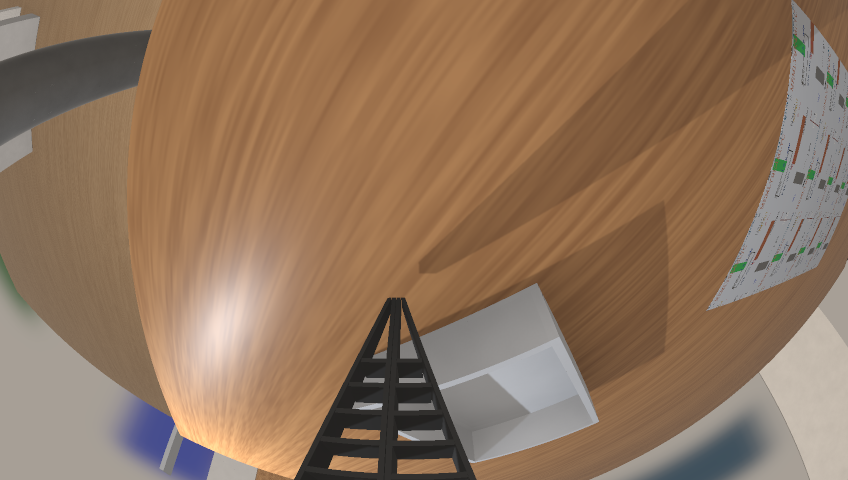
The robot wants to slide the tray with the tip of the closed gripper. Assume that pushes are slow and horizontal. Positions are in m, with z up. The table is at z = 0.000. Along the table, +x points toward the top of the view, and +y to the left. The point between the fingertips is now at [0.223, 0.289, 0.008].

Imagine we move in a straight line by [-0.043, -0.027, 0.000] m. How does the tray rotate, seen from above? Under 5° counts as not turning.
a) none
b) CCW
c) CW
a

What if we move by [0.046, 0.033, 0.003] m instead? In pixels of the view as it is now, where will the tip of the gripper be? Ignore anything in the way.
[282, 198]

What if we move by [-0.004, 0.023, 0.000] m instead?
[338, 309]

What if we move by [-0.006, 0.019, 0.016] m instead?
[345, 345]
